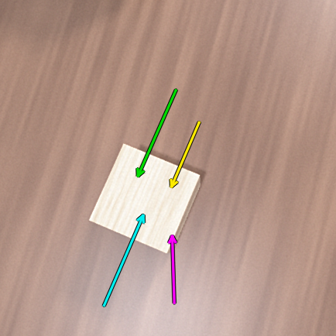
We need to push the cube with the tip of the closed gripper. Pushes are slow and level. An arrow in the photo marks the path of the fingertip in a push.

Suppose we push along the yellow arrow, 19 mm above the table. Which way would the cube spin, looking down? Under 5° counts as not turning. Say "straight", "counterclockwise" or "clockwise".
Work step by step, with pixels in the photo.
The push goes from (199, 122) to (171, 186).
In the photo, it goes mostly down.
The center of mass is at (149, 201).
The push's line passes right of the center of mass.
Pushing down, right of the center of mass, turns it clockwise.
Answer: clockwise
